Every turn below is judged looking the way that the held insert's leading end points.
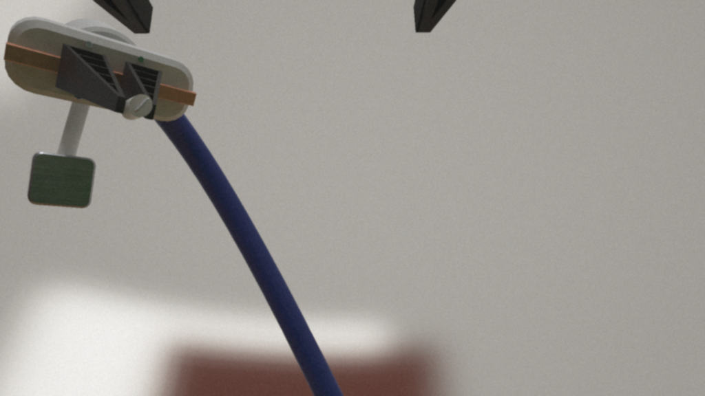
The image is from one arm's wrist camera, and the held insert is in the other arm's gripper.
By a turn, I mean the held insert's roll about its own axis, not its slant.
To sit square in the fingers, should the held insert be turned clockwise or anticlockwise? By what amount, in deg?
31° clockwise

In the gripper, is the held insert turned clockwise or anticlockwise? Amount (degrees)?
31° anticlockwise
